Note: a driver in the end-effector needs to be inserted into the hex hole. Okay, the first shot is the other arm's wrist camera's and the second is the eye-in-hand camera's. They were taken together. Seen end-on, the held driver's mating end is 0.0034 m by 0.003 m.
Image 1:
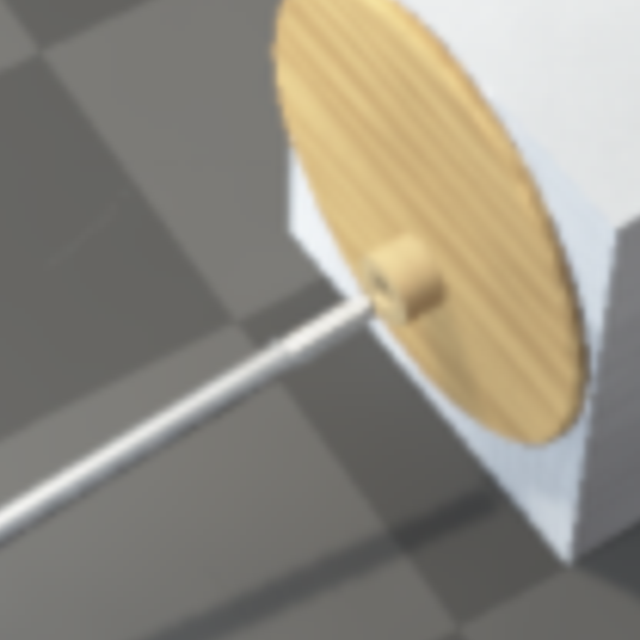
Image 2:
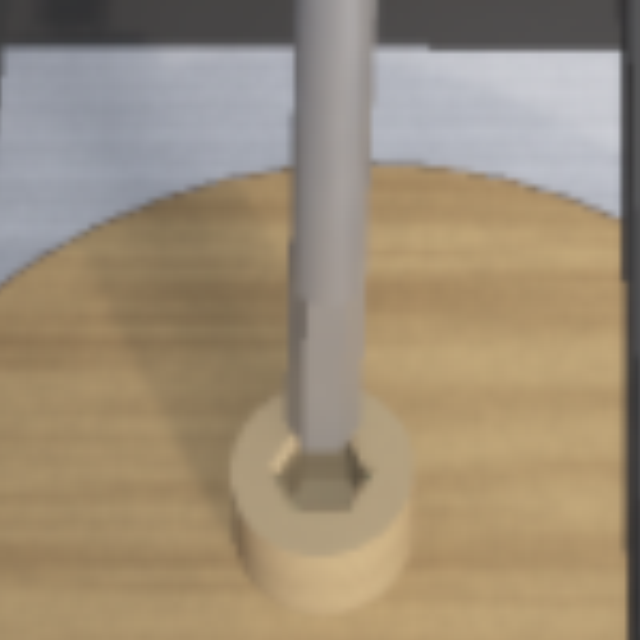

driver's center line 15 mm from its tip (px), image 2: (330, 195)
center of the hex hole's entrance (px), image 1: (382, 291)
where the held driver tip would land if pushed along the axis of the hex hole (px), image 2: (323, 443)
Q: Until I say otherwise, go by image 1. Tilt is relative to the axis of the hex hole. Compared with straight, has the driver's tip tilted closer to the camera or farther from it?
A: Closer to the camera.
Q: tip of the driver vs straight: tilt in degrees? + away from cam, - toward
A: -8.0°
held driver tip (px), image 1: (370, 305)
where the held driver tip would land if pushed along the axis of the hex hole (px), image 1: (382, 298)
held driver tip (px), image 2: (322, 425)
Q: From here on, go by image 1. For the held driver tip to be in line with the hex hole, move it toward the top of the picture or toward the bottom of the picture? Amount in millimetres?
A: 0.6 mm up
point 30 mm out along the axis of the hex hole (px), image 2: (302, 73)
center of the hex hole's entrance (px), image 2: (322, 468)
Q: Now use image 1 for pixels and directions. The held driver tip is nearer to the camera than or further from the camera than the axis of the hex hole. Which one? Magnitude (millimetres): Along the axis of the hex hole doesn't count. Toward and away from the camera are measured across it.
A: 1.1 mm further
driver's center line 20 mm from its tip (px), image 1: (206, 404)
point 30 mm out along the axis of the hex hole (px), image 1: (136, 429)
